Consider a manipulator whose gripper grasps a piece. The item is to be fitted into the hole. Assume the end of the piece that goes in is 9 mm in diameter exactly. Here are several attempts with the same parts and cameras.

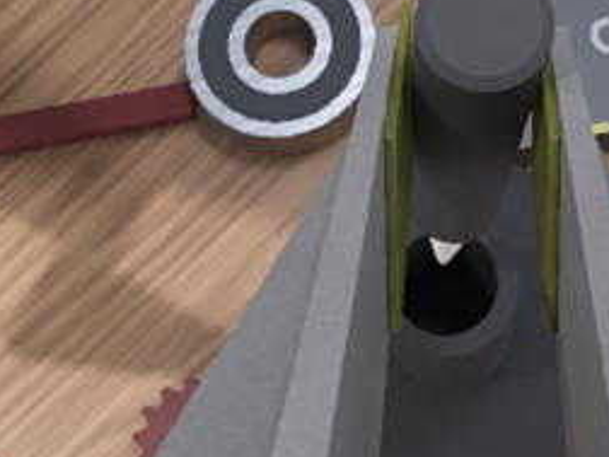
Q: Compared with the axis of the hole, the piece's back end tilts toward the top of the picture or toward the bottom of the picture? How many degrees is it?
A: 1 degree down

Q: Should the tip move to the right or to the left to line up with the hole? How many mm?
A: 0.3 mm right

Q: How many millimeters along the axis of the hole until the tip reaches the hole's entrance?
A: Can't tell exactly when looking along the axis: roughly 0 to 16 mm. A side view would help.

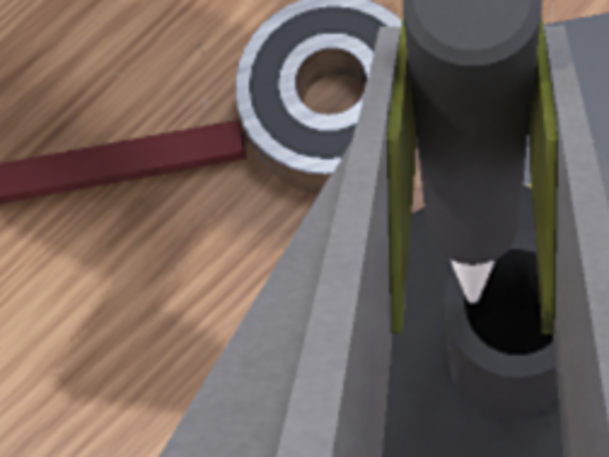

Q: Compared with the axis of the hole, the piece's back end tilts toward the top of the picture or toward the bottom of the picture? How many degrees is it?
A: 0 degrees

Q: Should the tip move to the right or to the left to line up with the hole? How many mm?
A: 6.9 mm right

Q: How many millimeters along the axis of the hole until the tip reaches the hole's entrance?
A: Can't tell exactly when looking along the axis: roughly 0 to 18 mm. A side view would help.

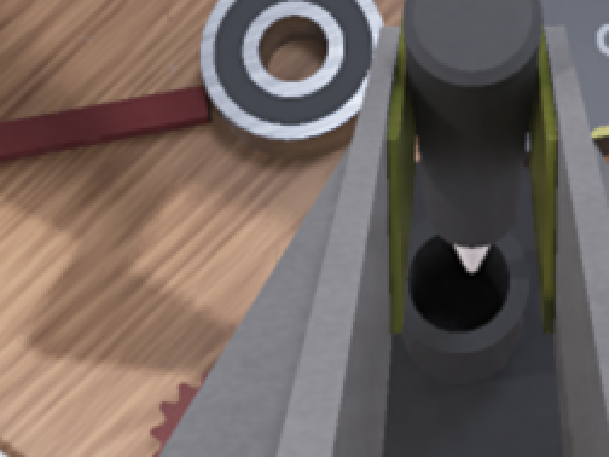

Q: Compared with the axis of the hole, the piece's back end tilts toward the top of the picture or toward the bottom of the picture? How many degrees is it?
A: 0 degrees

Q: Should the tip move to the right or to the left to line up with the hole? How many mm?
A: 2.1 mm left

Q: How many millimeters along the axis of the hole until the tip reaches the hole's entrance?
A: Can't tell exactly when looking along the axis: roughly 0 to 25 mm. A side view would help.

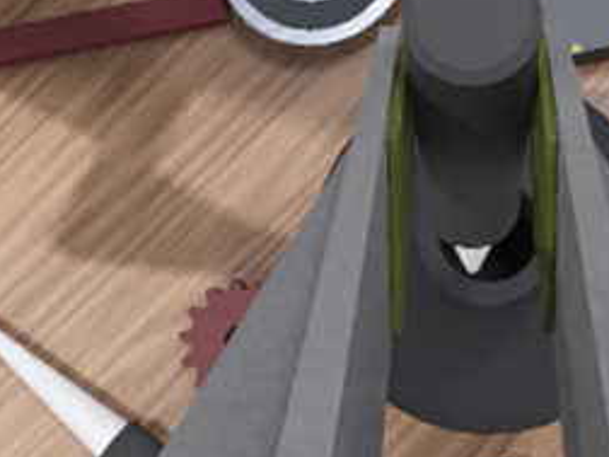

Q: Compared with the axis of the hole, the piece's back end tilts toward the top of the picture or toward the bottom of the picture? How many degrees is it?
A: 8 degrees up

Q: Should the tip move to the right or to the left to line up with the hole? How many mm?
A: 2.5 mm right

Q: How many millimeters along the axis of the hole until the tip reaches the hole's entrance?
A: Can't tell exactly when looking along the axis: roughly 0 to 18 mm. A side view would help.

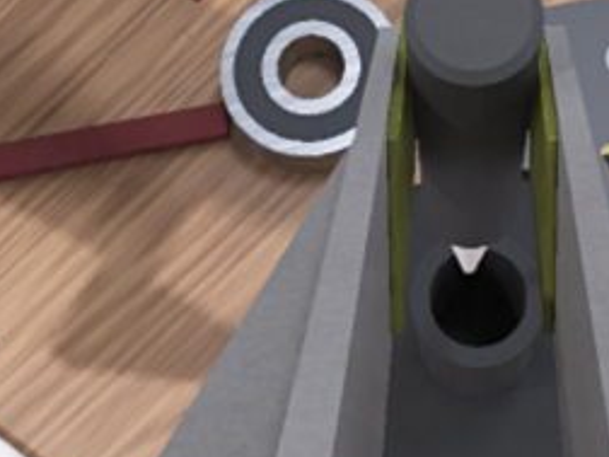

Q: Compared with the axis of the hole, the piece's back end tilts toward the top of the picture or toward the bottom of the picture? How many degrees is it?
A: 0 degrees

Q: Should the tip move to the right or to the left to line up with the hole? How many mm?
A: 1.5 mm right

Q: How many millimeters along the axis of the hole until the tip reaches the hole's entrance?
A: Can't tell exactly when looking along the axis: roughly 10 to 36 mm. A side view would help.
